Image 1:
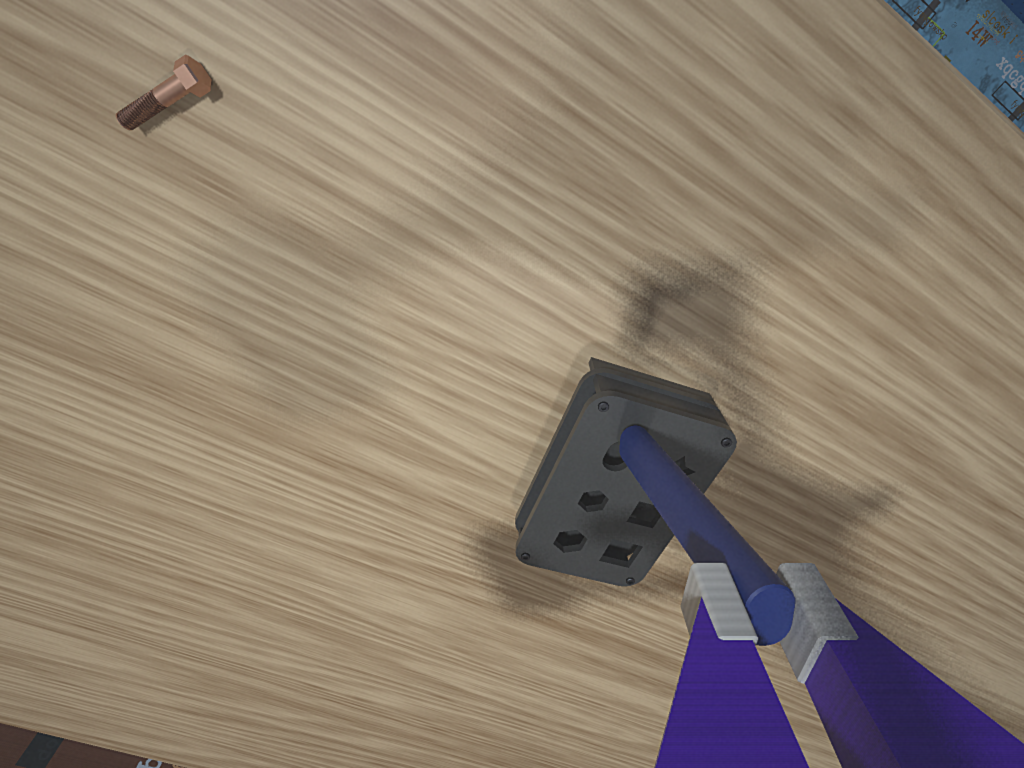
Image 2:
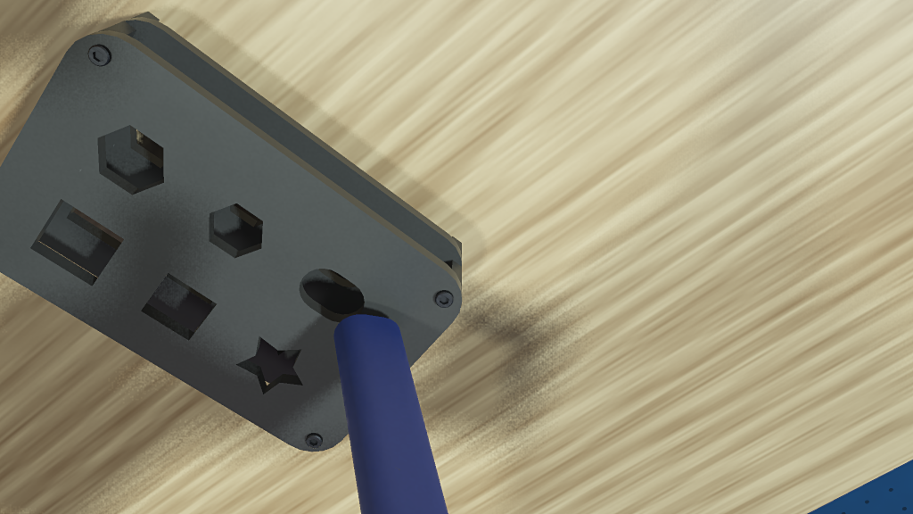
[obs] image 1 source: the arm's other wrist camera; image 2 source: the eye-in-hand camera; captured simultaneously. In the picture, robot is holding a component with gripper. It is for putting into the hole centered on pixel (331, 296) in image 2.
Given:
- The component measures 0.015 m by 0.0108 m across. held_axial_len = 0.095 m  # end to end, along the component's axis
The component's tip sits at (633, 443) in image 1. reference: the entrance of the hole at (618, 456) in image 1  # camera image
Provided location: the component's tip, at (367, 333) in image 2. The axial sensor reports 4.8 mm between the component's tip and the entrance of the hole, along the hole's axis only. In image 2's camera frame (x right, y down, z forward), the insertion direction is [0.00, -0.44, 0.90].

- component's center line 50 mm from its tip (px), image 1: (685, 509)
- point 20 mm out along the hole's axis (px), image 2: (316, 344)
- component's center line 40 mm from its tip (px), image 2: (396, 475)
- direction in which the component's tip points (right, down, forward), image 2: [-0.23, -0.57, 0.79]
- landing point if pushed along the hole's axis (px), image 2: (369, 322)
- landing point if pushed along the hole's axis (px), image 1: (631, 436)
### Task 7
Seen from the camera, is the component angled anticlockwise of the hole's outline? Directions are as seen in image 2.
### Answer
Yes
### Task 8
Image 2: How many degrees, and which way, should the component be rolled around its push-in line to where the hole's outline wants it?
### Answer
19° clockwise.
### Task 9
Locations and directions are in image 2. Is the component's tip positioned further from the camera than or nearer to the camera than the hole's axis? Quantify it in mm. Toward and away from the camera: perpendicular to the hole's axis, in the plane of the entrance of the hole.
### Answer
further, 4.3 mm
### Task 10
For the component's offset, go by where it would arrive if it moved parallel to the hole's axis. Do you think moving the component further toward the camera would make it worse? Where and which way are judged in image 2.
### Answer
No
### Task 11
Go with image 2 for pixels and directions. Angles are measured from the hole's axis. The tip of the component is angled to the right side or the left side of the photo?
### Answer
It is angled to the left side.
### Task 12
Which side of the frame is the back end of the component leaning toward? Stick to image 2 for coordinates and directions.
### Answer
Right
